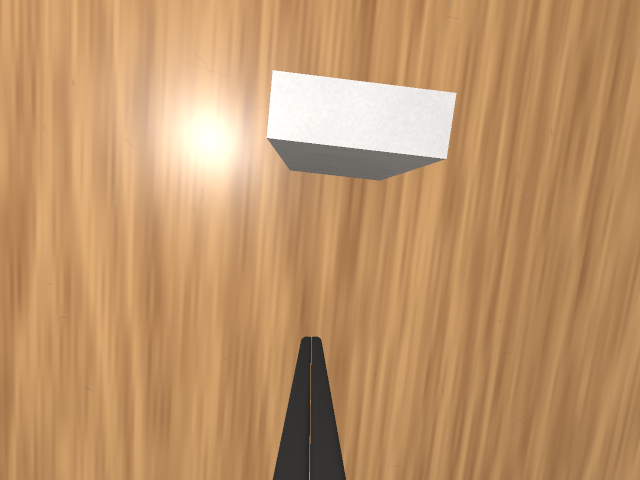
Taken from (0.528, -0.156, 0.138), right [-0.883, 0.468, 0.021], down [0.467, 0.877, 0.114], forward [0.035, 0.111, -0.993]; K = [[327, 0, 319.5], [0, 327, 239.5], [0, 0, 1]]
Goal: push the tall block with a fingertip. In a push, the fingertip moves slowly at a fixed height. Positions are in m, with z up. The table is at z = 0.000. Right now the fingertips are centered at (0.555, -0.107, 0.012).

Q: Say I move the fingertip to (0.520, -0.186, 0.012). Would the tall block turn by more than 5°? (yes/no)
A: yes
